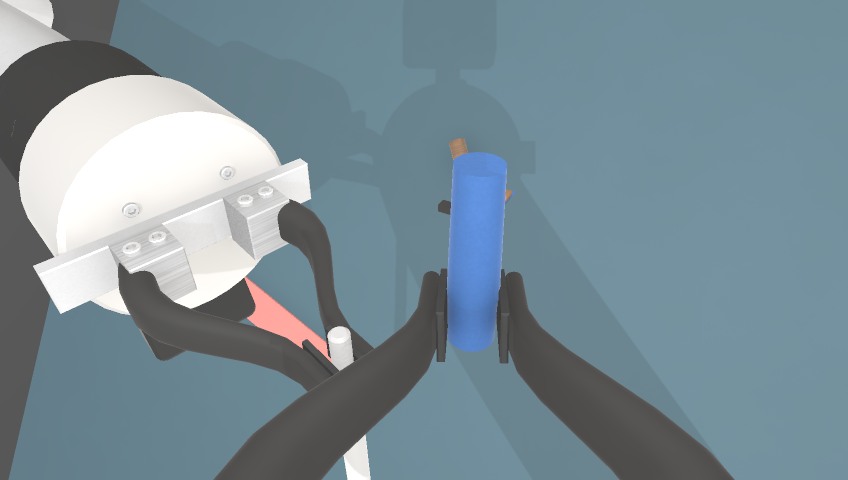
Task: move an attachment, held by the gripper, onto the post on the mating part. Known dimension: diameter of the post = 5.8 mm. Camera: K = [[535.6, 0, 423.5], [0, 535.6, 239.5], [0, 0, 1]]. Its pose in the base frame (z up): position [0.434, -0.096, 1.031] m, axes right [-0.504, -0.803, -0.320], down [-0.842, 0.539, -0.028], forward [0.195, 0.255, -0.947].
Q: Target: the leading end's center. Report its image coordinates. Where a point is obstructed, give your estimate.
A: (470,334)
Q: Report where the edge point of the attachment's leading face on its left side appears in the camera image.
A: (447,335)
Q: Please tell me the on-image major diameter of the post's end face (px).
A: 16 px
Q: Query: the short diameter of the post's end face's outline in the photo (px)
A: 12 px
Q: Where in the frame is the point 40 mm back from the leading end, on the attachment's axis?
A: (478,197)
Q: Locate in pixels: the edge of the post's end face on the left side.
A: (330,332)
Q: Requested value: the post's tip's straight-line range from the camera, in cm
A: 13.9 cm
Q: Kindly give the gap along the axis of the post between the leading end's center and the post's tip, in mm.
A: 1.2 mm
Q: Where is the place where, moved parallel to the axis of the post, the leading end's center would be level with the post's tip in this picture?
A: (470,338)
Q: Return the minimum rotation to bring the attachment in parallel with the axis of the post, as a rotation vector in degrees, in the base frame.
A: [0, -2, -1]
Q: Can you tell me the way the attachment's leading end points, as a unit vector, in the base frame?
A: [-0.57, 0.58, -0.59]
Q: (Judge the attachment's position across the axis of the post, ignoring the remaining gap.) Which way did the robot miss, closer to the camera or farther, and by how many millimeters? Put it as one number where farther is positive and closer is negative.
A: -3.4 mm
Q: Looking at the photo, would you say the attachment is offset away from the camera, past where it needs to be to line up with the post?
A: No
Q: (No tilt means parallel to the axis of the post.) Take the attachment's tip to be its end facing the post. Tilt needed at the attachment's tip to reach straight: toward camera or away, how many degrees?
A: Away, 2°
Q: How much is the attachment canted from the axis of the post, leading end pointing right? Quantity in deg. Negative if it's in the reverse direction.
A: 1
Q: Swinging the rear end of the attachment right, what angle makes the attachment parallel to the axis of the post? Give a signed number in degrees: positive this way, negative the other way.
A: 1
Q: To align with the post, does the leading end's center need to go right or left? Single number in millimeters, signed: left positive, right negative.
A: 33.1
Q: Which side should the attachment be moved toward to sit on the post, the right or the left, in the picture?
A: left
